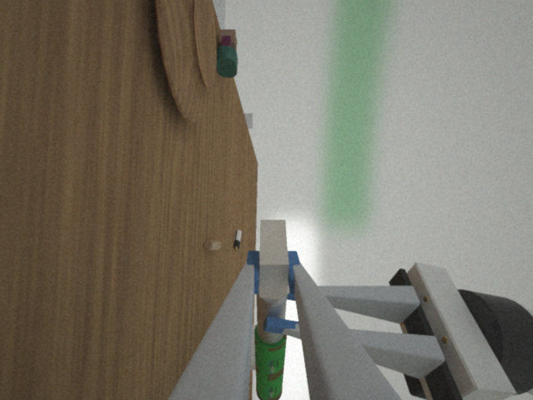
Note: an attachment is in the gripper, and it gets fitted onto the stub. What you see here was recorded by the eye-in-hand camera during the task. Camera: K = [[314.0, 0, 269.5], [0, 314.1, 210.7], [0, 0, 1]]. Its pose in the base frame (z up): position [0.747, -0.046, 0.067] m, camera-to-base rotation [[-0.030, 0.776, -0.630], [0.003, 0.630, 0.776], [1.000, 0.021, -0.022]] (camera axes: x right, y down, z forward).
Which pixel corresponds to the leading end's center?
(272, 282)
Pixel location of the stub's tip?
(271, 291)
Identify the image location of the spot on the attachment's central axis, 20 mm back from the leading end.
(272, 260)
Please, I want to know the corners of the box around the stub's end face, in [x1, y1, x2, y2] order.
[259, 281, 284, 302]
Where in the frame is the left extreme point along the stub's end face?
(259, 291)
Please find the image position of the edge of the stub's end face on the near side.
(271, 302)
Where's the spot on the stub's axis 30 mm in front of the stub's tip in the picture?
(272, 261)
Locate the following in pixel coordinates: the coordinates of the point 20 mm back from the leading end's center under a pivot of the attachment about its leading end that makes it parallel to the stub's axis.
(272, 260)
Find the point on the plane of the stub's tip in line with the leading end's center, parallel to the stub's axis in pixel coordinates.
(271, 300)
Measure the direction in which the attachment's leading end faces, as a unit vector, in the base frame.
[0.20, 0.98, -0.01]
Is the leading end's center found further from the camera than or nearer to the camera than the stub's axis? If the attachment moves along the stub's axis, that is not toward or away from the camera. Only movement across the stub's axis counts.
Nearer
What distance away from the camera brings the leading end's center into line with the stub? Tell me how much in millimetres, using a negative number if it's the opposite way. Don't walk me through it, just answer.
7
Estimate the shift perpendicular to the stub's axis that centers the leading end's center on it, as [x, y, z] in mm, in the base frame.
[-7.2, 1.5, -0.2]
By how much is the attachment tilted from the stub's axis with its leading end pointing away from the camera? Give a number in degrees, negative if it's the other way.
0
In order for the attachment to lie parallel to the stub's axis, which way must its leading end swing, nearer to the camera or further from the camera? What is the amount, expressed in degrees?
0°
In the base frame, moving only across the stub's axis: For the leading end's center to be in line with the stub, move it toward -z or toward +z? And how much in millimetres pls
0 mm
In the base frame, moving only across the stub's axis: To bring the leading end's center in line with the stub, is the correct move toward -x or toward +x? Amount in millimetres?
7 mm -x
